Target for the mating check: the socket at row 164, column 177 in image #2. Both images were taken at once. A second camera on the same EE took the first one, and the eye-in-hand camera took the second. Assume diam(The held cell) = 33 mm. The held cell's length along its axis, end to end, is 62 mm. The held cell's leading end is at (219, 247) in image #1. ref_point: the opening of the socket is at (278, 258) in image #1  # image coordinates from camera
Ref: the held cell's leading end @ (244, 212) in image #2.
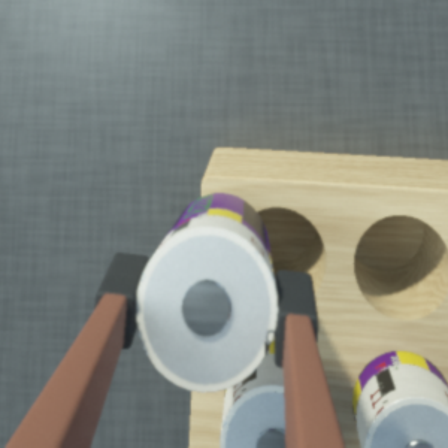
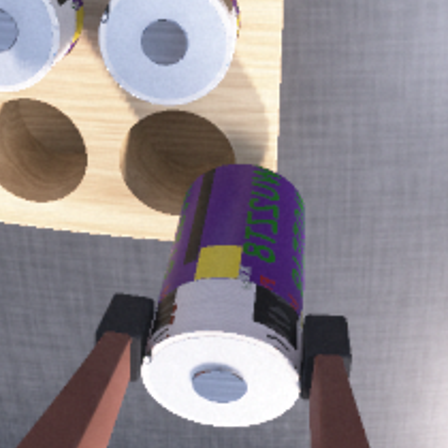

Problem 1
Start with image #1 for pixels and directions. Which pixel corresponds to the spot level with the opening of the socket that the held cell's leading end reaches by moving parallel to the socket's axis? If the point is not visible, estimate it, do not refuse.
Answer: (222, 231)
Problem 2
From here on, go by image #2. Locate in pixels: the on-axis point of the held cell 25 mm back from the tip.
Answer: (235, 272)
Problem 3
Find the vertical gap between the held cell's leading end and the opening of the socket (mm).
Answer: 13.0
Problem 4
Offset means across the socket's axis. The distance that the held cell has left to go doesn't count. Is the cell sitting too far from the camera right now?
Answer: Yes
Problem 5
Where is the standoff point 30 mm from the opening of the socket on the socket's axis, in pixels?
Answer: (161, 213)
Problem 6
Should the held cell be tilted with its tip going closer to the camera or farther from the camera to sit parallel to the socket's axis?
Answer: farther
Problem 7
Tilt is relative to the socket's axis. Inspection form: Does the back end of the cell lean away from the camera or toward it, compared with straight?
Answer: The back end leans 10° away from the camera.
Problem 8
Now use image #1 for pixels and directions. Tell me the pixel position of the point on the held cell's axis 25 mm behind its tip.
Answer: (215, 266)
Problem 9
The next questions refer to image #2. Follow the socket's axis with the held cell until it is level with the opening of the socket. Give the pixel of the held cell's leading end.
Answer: (246, 191)
